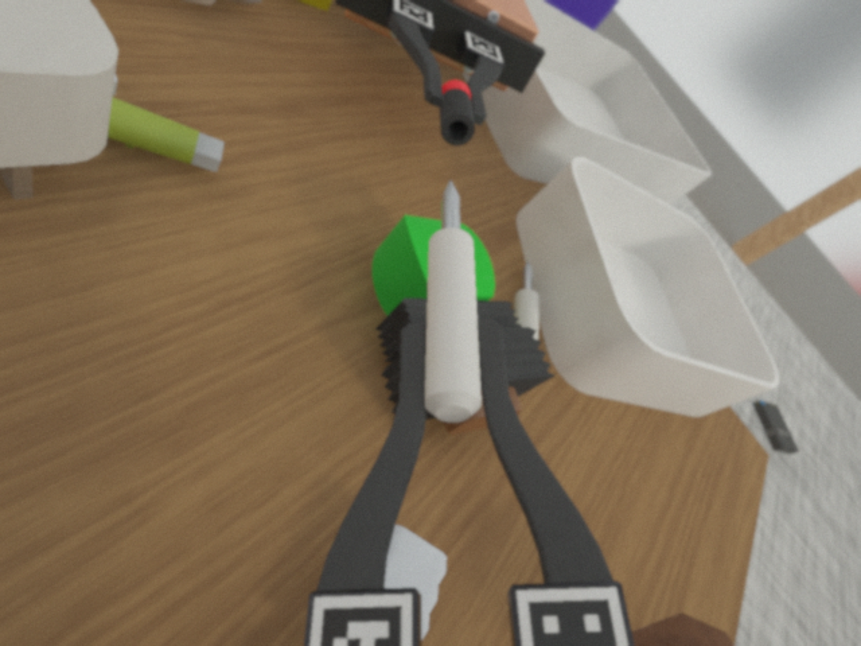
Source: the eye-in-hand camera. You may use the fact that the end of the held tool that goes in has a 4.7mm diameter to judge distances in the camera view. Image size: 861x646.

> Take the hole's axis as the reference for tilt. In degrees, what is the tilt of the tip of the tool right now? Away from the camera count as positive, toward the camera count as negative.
-4°

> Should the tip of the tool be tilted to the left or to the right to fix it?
The tip should be tilted to the left.

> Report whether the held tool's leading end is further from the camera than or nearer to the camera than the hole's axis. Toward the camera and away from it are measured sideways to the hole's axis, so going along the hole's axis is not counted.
Further

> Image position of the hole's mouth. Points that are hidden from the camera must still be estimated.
(457, 130)

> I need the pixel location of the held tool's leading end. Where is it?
(450, 181)

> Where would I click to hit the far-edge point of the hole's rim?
(458, 140)

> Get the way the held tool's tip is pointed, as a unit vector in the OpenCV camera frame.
[0.01, -0.80, 0.60]

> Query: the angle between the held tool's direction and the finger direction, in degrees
4°

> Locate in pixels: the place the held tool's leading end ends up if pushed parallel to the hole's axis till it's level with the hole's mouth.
(447, 140)
